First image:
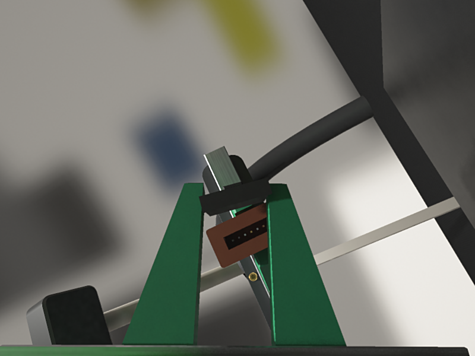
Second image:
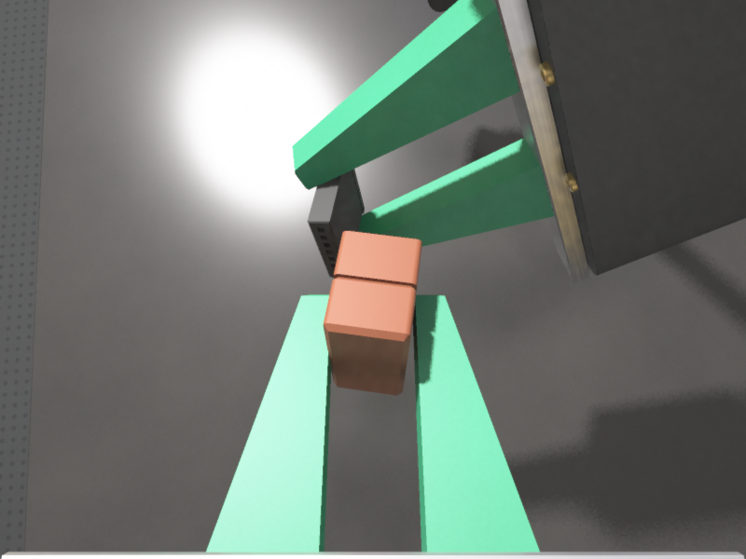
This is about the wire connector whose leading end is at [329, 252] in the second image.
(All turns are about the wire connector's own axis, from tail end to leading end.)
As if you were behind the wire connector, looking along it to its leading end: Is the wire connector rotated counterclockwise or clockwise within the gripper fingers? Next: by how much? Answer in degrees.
counterclockwise, 16 degrees
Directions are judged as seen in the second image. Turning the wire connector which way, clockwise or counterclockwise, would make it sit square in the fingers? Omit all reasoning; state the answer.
counterclockwise
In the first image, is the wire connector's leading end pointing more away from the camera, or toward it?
away
